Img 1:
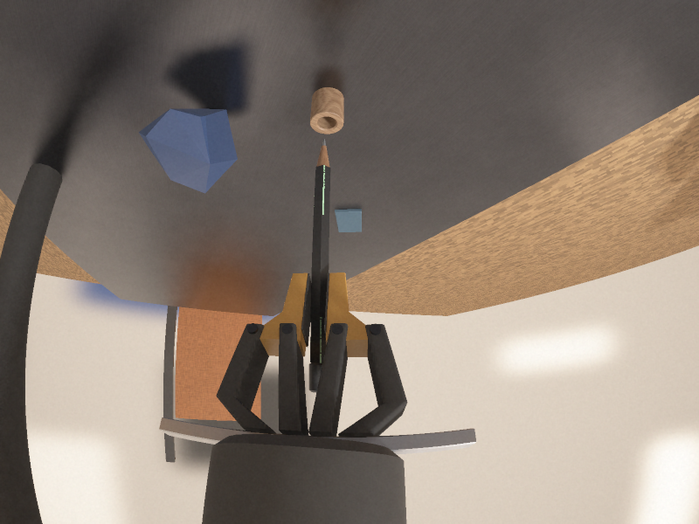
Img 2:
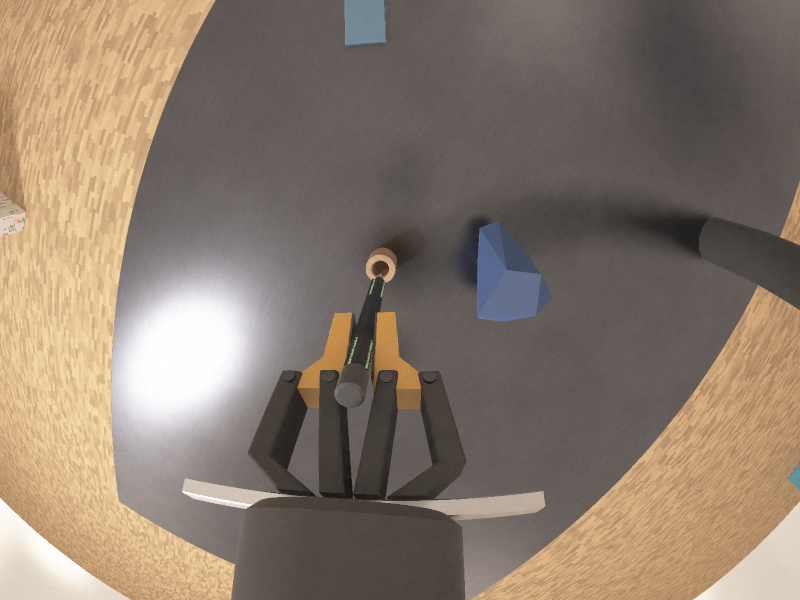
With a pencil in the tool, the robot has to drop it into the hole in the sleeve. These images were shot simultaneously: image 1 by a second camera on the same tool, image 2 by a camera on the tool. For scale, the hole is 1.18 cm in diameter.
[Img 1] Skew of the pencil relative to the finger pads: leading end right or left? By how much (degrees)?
0°
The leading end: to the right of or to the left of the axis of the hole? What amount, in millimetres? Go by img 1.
Left, 1 mm
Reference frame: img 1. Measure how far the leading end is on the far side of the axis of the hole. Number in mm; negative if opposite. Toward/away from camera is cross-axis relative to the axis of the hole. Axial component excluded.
0
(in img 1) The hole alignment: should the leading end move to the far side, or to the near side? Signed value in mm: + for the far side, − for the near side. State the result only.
0
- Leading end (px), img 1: [324, 139]
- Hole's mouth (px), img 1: [326, 123]
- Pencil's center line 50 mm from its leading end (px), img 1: [321, 214]
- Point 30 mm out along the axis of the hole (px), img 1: [325, 162]
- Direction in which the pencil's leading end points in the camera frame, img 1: [-0.01, -0.96, 0.30]
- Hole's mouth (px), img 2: [380, 269]
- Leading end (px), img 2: [380, 274]
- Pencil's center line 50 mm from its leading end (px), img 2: [374, 299]
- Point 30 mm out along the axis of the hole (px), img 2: [377, 281]
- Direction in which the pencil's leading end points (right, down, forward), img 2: [0.02, -0.33, 0.94]
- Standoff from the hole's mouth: 13 mm
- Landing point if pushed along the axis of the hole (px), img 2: [382, 269]
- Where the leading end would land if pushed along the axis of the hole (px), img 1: [324, 123]
